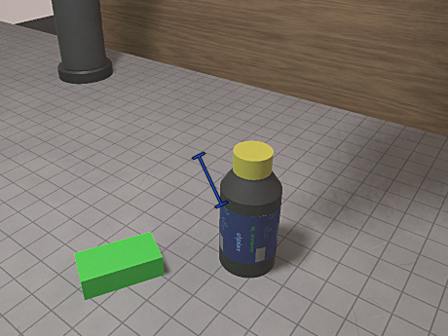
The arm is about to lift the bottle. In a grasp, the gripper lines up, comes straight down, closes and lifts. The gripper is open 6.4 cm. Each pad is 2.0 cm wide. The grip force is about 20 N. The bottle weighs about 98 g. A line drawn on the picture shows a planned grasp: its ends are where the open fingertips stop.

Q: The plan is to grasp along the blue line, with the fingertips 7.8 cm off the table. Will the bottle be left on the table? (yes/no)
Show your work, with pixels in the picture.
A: Open fingertips: [198, 155] and [221, 204]
Way in: clear.
Between the pads: nothing. They close 0.3 cm to the side of it.
Answer: yes
